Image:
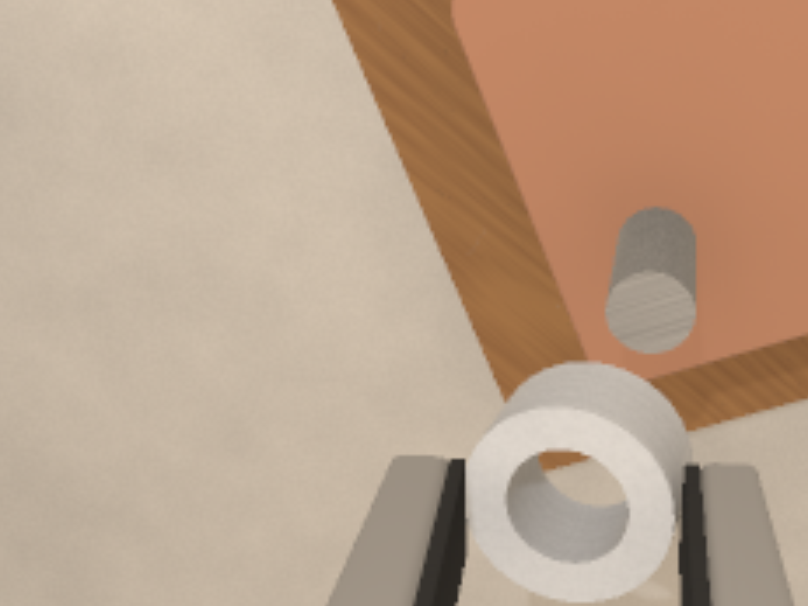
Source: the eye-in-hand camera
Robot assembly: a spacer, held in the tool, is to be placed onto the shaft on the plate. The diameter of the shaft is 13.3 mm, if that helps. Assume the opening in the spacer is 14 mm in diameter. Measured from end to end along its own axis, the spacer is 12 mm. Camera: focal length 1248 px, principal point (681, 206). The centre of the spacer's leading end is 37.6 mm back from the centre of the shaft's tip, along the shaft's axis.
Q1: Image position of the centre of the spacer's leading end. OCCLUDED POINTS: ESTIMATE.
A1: (593, 453)

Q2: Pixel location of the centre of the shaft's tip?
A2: (650, 313)

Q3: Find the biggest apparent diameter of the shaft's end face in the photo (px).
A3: 90

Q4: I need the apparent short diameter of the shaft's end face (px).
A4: 81

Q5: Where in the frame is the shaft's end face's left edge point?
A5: (605, 307)

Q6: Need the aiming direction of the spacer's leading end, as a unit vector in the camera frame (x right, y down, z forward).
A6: [0.17, -0.29, 0.94]

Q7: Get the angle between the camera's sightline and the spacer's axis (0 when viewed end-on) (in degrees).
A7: 31

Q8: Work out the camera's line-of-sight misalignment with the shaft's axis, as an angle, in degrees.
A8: 26

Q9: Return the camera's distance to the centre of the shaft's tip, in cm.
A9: 18.4 cm

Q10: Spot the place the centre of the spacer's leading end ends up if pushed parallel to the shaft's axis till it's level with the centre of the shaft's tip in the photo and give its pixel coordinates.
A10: (615, 315)

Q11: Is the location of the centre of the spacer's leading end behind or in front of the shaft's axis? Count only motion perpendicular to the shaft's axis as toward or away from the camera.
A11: behind

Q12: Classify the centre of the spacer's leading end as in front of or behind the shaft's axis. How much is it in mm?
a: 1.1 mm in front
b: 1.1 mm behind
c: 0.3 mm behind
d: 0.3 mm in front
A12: b

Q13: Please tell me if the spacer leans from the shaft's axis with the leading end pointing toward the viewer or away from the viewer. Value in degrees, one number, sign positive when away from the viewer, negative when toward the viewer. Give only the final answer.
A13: 3

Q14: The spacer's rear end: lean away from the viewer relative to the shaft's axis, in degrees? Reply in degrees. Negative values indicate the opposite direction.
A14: -3

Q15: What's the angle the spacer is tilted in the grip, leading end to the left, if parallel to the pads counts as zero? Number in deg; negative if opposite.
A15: -12

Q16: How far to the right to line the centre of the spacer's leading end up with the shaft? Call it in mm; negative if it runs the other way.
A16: 5.2

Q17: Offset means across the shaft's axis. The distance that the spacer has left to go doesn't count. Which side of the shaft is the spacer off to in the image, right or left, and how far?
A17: Left, 5.2 mm

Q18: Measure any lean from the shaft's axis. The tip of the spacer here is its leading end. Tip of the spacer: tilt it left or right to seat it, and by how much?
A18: Left by 9°

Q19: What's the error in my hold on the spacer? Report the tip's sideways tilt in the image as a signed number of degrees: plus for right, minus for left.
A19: 9°
